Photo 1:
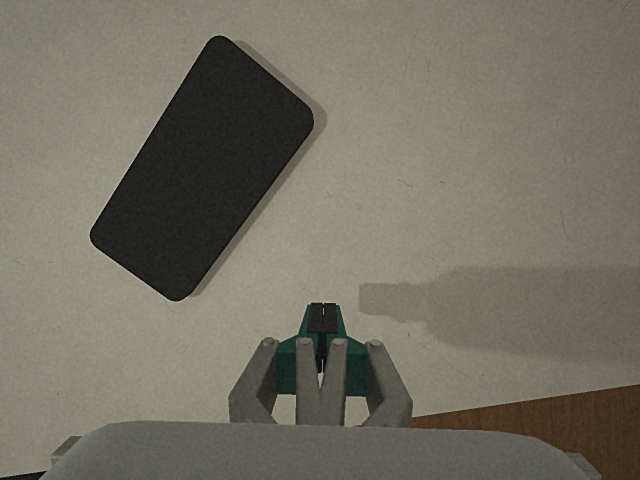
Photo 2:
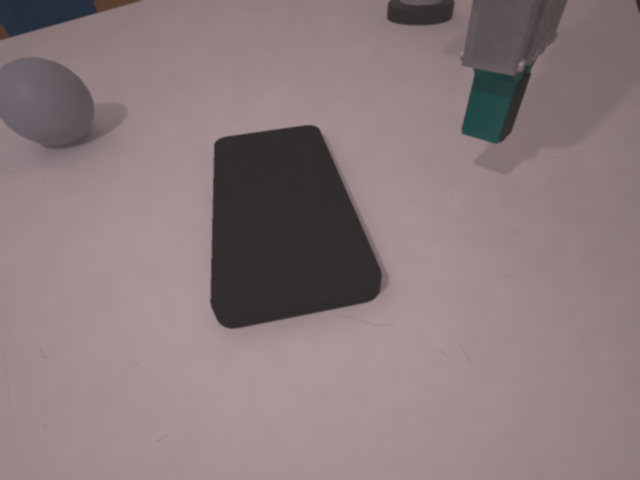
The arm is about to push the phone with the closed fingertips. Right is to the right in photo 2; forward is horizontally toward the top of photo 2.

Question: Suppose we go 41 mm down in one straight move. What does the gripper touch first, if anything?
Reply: The table
